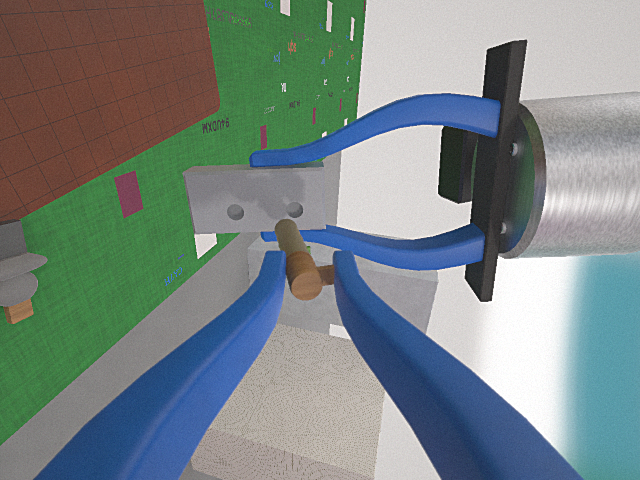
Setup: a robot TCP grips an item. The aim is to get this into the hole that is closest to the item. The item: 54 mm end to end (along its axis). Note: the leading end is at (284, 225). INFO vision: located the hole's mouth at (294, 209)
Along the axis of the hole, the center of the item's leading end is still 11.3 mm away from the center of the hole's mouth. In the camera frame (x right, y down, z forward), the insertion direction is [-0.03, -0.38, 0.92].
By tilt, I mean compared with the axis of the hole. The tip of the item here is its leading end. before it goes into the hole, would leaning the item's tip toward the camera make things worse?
no

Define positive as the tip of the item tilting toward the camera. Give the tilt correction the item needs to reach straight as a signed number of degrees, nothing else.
3

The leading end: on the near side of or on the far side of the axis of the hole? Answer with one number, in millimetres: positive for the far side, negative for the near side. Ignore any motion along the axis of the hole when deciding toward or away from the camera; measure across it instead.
4.1

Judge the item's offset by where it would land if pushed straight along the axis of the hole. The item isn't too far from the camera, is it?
Yes, it is.

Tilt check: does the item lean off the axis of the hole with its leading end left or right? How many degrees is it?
10° left

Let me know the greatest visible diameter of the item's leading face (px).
16

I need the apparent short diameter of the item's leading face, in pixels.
15

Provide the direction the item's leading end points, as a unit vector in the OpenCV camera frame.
[-0.22, -0.37, 0.91]

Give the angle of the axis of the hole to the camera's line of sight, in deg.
18

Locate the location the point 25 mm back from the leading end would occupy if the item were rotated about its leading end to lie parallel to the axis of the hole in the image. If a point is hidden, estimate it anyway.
(279, 249)

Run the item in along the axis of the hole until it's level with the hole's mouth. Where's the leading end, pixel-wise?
(286, 217)
